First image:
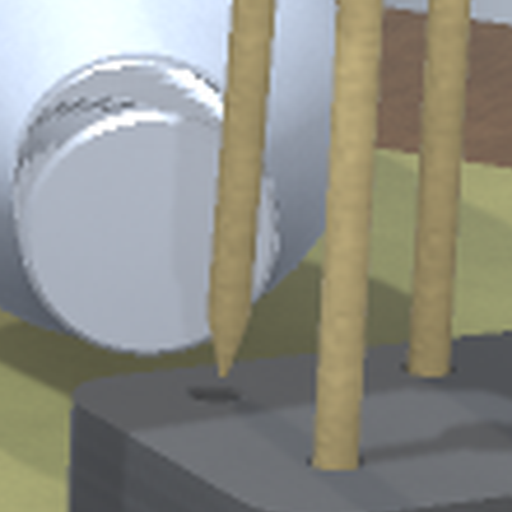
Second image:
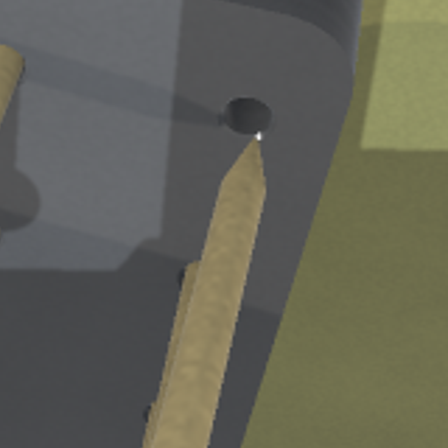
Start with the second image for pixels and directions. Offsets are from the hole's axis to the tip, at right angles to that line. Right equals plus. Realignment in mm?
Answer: -1.0 mm
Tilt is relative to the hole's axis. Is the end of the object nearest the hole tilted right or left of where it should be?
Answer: right
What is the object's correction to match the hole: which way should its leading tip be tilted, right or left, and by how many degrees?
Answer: Left, 2 degrees
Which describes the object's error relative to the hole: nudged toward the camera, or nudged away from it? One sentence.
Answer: It's nudged away from the camera.
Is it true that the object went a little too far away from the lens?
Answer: Yes
